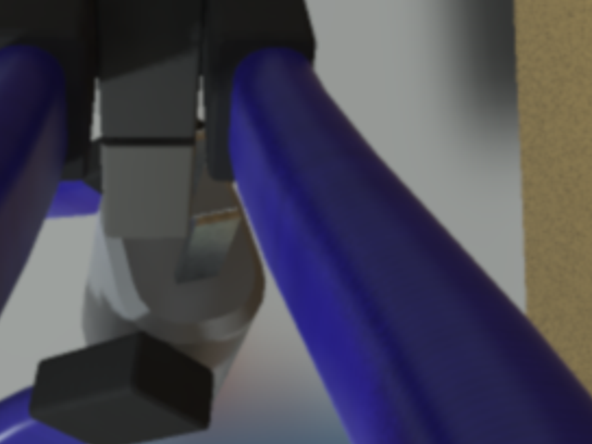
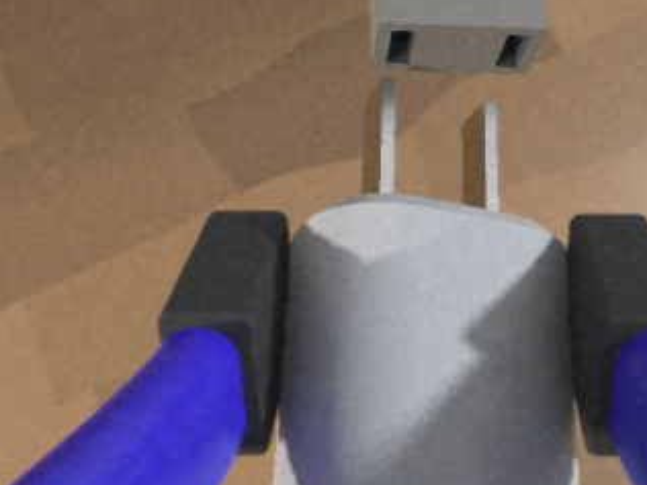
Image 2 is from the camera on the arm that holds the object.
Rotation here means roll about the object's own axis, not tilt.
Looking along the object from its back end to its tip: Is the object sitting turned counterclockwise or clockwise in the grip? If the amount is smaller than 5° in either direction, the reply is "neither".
Clockwise
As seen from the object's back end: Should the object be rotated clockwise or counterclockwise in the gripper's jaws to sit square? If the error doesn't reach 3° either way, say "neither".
Counterclockwise
